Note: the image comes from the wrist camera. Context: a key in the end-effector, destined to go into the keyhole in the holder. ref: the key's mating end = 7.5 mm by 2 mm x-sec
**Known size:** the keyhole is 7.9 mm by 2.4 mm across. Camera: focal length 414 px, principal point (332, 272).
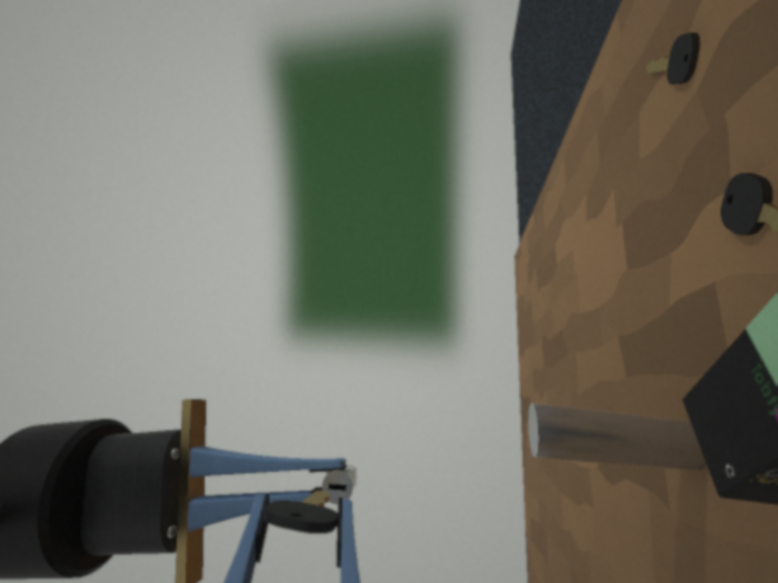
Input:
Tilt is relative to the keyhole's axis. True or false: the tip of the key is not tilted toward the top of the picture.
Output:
True
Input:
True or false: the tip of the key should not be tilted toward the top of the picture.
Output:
False
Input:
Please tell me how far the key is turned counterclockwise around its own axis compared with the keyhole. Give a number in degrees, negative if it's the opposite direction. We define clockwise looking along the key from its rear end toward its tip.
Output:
-5
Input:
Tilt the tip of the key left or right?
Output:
Left
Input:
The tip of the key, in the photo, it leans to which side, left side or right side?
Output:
right
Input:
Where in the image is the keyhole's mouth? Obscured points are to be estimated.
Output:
(337, 487)
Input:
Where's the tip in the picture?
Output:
(326, 494)
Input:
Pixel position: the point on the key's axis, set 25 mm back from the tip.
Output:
(311, 506)
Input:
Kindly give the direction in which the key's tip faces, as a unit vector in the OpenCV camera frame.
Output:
[0.18, 0.32, 0.93]
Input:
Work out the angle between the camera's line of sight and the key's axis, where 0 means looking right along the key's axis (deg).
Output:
14
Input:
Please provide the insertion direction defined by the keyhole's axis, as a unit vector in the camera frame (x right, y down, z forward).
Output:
[0.08, 0.30, 0.95]
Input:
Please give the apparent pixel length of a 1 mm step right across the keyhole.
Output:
2.3
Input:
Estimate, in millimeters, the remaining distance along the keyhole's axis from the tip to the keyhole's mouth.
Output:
Can't tell exactly when looking along the axis: probably 7 to 28 mm. A look from the side would settle it.
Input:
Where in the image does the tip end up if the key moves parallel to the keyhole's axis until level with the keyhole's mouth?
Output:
(328, 488)
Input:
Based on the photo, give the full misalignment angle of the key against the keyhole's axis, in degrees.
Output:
6
